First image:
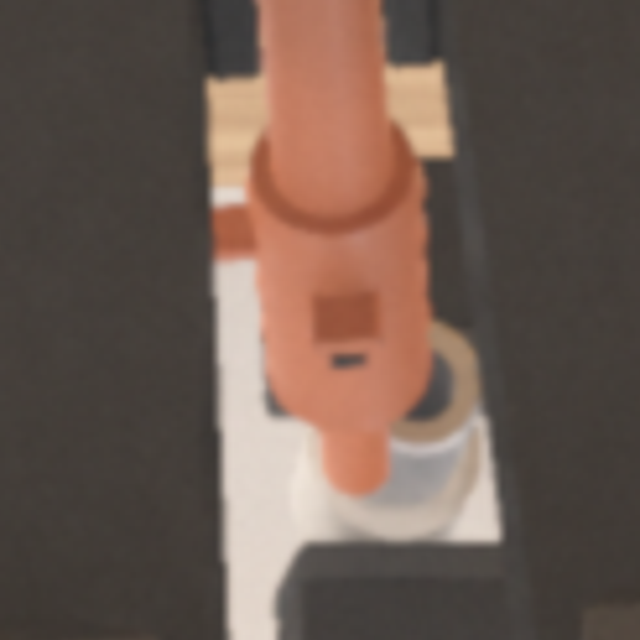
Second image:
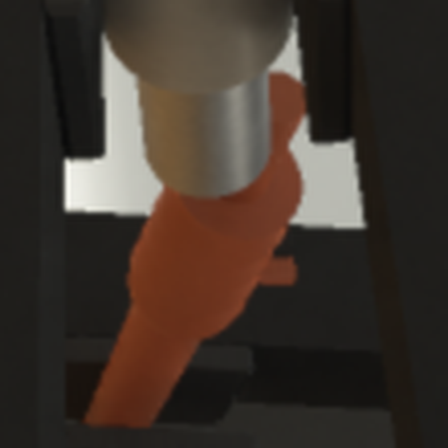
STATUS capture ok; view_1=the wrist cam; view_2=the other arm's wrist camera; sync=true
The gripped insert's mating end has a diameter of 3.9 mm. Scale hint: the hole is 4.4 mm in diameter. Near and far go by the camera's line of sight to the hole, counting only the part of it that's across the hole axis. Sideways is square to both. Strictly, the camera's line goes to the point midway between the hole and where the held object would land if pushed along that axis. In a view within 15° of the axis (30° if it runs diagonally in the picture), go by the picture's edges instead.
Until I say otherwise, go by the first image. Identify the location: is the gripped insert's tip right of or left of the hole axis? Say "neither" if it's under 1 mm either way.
Left

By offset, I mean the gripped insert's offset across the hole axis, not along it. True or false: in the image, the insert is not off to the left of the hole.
False

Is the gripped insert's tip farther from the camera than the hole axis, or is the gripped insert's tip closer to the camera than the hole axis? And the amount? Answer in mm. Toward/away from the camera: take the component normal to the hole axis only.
Closer, 5.8 mm

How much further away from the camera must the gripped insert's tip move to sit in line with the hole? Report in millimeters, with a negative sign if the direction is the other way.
+5.8

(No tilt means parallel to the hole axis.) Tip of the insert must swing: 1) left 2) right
1

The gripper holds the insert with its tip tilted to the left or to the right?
The tip is tilted to the right.

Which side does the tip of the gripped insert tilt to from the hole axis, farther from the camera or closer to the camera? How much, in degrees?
Closer, 11°
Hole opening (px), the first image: [417, 383]
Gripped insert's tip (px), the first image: [356, 465]
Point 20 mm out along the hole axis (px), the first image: [461, 263]
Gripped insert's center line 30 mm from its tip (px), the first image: [330, 138]
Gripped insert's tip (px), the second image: [278, 96]
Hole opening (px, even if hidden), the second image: [207, 147]
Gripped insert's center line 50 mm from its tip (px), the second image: [126, 403]
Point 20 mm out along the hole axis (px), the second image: [220, 319]
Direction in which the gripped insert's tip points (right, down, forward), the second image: [0.19, -0.62, -0.76]
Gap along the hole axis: 0.7 mm
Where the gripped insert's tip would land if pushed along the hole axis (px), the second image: [278, 89]
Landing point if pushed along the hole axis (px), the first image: [355, 468]
